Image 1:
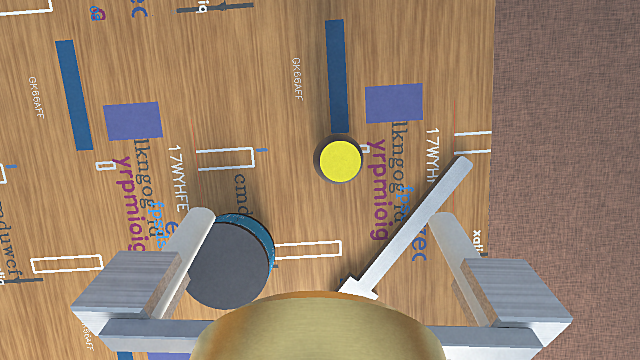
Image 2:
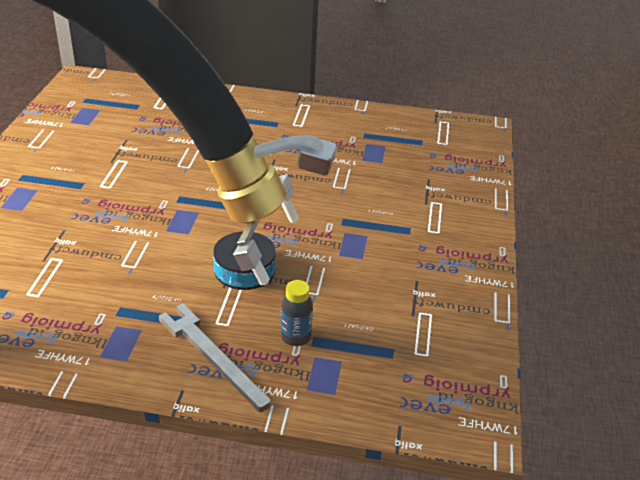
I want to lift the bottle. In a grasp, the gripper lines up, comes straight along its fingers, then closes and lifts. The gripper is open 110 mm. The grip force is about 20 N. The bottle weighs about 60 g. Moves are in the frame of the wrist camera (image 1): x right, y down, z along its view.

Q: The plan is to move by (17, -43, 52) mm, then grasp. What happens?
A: It's held firmly, and lifts cleanly.

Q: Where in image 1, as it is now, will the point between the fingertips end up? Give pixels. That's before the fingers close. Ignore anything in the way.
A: (344, 145)

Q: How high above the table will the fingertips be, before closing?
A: 67 mm

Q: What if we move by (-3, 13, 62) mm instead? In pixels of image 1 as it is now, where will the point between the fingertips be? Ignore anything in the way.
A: (317, 221)

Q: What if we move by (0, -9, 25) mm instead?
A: (321, 195)

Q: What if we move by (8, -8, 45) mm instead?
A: (332, 195)

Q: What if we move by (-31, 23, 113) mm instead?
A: (289, 222)

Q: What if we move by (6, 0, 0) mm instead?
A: (332, 215)

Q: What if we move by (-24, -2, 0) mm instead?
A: (275, 211)

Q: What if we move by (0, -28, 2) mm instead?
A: (321, 162)

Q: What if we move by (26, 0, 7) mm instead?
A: (368, 213)
